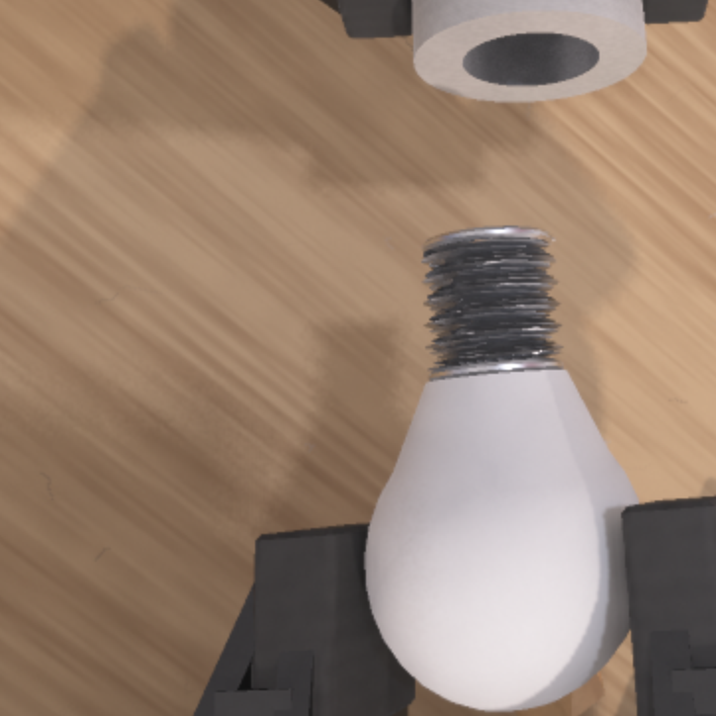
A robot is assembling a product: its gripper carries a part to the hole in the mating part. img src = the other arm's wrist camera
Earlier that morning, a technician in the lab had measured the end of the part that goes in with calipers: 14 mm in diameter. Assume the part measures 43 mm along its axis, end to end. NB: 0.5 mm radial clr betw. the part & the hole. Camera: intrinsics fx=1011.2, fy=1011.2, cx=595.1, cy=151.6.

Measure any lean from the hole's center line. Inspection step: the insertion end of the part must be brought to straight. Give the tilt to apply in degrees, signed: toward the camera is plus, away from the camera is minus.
-2.2°
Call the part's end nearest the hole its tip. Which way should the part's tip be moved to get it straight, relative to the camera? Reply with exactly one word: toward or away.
away
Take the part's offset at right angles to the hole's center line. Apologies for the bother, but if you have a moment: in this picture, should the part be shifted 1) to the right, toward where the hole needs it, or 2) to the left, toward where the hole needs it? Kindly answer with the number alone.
1
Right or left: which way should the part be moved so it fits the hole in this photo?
right
